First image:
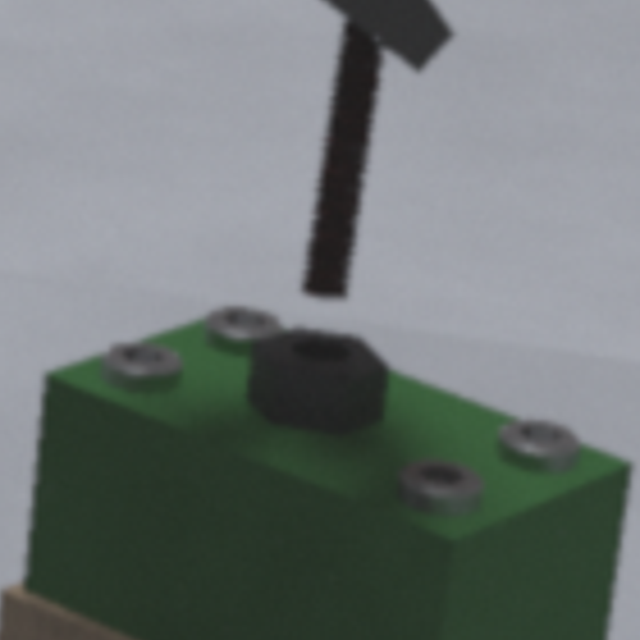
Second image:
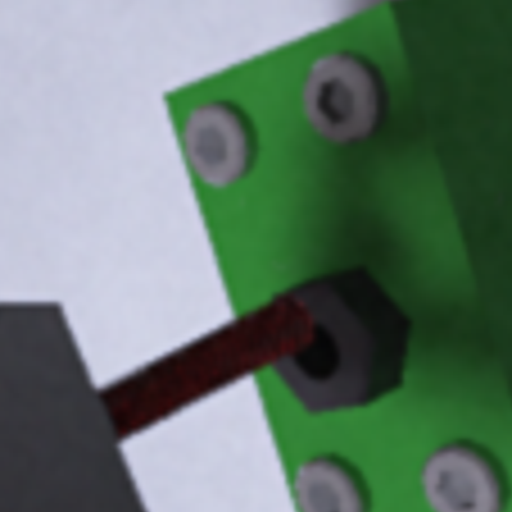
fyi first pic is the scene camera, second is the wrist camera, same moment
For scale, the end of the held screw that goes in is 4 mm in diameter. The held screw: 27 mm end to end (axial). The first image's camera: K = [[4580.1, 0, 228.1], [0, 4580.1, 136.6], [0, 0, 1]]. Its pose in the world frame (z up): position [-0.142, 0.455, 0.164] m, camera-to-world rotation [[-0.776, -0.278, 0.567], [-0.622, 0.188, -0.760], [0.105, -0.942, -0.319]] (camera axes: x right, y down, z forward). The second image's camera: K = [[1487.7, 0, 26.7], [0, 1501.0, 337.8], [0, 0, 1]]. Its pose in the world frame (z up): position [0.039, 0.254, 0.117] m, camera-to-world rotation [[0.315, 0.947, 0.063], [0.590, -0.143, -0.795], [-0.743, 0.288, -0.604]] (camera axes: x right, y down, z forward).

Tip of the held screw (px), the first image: [323, 295]
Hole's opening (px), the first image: [321, 350]
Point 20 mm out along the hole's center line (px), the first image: [349, 113]
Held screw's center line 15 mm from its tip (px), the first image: [353, 106]
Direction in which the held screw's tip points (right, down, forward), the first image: [-0.15, 0.98, 0.15]
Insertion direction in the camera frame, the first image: [-0.10, 0.94, 0.32]
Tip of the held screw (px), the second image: [295, 319]
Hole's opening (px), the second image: [314, 351]
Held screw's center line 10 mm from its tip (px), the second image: [187, 375]
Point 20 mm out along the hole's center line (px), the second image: [130, 437]
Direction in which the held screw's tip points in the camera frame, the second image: [0.81, -0.38, 0.46]
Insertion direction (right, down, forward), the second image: [0.74, -0.29, 0.60]
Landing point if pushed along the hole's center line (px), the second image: [358, 291]
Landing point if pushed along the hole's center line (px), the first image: [313, 381]
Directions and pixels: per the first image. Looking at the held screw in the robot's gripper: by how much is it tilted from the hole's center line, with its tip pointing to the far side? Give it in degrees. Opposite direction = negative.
-10.3
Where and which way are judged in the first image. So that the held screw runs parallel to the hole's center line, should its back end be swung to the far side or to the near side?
Near side
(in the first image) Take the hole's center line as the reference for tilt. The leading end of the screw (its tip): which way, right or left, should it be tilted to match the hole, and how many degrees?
Right, 2.0°
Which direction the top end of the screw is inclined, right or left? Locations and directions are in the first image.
It is inclined to the right.
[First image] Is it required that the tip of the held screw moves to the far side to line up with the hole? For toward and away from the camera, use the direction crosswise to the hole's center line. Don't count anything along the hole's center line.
Yes
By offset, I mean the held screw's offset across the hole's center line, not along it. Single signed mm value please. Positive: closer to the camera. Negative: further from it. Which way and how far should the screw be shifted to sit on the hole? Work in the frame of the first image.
-7
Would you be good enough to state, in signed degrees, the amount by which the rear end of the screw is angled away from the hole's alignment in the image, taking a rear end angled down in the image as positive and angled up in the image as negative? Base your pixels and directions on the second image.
+2.6°
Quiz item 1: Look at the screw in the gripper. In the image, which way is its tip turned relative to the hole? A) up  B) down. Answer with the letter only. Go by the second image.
A
